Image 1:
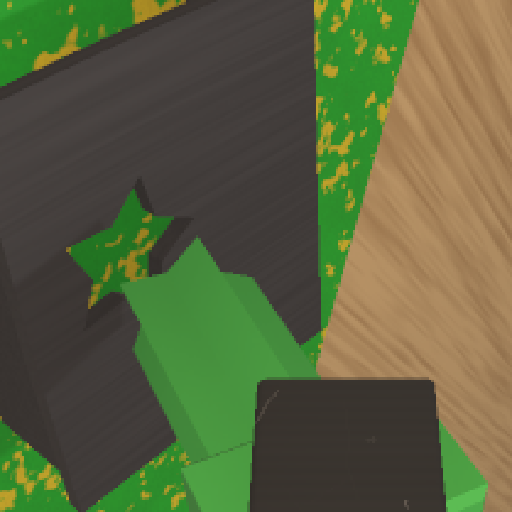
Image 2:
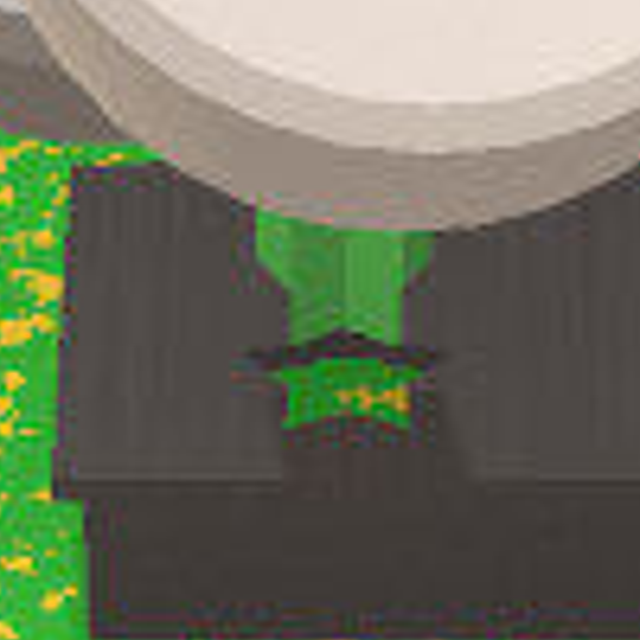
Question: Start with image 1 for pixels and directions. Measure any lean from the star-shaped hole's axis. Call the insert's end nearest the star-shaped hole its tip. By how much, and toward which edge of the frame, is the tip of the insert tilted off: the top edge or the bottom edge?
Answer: 18° toward the top edge

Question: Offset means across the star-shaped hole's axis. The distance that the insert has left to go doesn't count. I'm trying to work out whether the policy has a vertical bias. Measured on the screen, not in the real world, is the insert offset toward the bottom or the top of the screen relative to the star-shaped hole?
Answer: Bottom

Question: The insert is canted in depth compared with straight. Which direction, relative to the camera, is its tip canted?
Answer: Away from the camera

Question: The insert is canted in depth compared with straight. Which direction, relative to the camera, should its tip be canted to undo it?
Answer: Toward the camera

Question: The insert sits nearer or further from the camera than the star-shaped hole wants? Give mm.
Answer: Nearer, 1.5 mm.
